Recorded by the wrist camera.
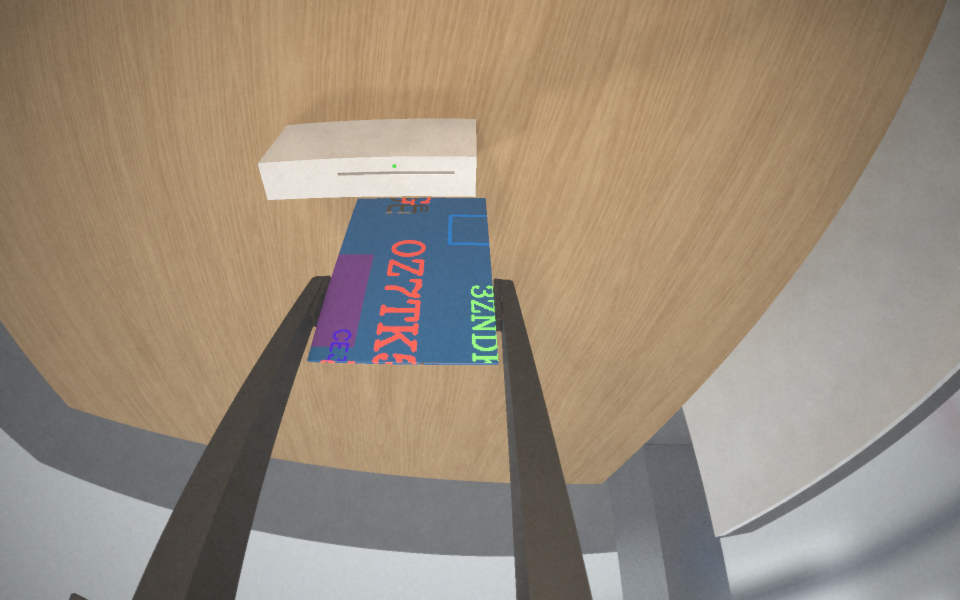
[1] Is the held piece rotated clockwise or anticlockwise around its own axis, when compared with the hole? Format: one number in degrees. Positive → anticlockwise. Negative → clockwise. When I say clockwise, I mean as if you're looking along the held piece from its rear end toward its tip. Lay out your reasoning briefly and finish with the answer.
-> Across its tip, its midline runs from (361, 199) to (482, 198)
Matched to the hole, that would run from (361, 199) to (482, 198)
So it's rolled about 0°
Final answer: 0

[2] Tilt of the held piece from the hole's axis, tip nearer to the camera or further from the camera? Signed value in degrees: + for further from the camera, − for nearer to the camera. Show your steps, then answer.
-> Tip at (421, 198)
50 mm back along its center line: (410, 277)
If it were straight, that would be at (408, 280)
The difference has a component of 3.9 px nearer to the camera
At about 2.17 px/mm, that's 3.9 / 2.17 = 1.8 mm
Its rear end leans asin(1.8 / 50) = 2° that way, so its tip points further from the camera
Final answer: 2

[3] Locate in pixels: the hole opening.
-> (395, 173)

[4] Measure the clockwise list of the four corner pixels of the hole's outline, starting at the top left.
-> (339, 173), (452, 171), (452, 174), (340, 175)

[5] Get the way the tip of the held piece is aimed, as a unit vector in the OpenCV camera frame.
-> [-0.03, -0.70, 0.72]

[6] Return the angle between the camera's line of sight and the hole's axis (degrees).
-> 31 degrees

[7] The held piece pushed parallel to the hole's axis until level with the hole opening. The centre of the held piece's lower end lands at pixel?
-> (425, 172)
